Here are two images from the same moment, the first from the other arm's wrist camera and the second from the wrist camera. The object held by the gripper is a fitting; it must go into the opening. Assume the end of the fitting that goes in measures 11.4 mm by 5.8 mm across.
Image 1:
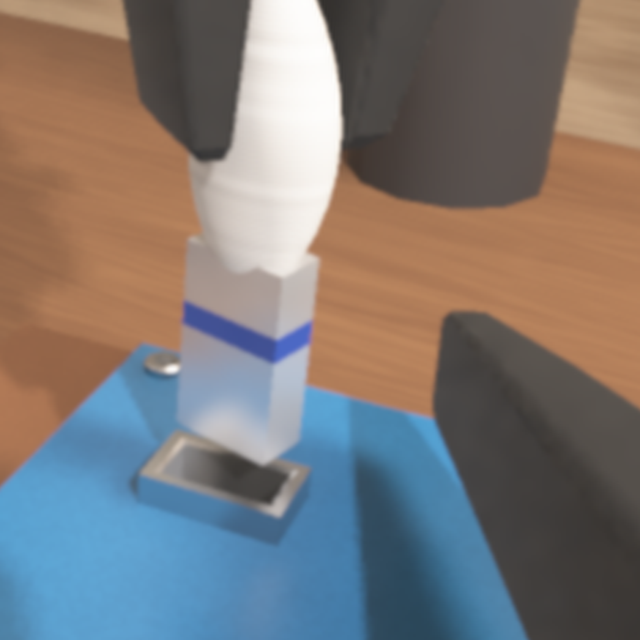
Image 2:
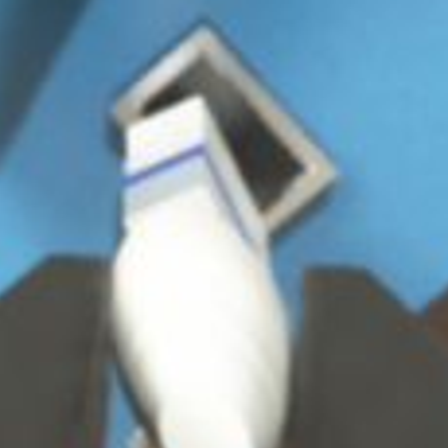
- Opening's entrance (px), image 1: (225, 470)
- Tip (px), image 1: (236, 433)
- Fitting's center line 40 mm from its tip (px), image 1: (268, 59)
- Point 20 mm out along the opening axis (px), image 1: (239, 298)
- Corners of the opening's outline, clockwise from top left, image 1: (184, 440), (291, 471), (270, 503), (159, 470)
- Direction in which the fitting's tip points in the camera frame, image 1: [-0.01, 0.88, 0.48]
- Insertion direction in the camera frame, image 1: [-0.01, 0.88, 0.48]
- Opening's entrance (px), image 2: (223, 141)
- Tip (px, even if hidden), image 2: (197, 177)
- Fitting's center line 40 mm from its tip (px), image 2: (204, 390)
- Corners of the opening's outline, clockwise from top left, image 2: (138, 111), (202, 55), (308, 171), (244, 225)
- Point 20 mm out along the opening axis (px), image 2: (229, 229)
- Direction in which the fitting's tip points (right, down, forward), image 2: [0.04, -0.36, 0.93]
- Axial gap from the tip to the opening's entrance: 3.0 mm
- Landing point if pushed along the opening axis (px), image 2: (197, 165)
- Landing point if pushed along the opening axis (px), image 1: (234, 457)
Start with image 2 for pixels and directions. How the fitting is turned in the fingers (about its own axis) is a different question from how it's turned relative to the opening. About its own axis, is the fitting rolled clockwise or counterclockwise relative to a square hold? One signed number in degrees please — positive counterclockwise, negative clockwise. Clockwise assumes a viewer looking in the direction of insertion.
27
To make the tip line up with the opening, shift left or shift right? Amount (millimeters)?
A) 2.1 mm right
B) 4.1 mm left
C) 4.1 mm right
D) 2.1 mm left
A
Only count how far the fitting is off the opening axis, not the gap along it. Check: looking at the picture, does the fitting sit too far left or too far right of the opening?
Too far left
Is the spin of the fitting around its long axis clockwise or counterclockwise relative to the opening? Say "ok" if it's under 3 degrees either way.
Clockwise
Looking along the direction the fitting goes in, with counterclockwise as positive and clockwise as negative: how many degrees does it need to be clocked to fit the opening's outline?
17°
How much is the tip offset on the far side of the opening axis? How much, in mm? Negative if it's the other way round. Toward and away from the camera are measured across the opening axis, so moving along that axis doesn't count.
1.8
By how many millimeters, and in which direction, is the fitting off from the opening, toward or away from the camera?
1.8 mm away from the camera
